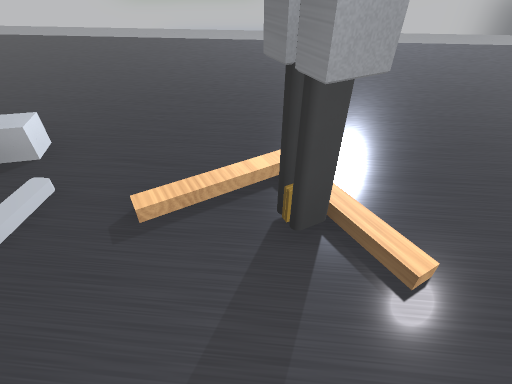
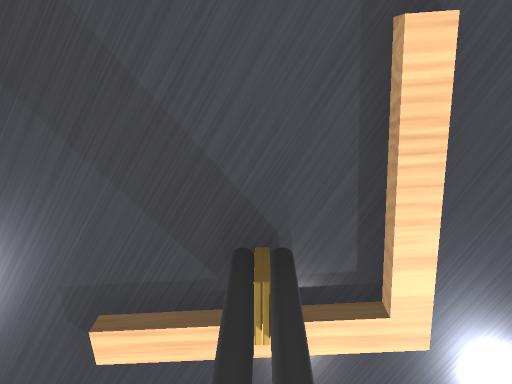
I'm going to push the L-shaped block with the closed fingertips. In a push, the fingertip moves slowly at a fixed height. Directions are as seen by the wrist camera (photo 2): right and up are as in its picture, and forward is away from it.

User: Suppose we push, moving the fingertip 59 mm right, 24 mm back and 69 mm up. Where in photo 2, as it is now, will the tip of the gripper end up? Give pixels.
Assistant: (458, 64)

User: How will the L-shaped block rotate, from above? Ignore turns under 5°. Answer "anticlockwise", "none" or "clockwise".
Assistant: clockwise
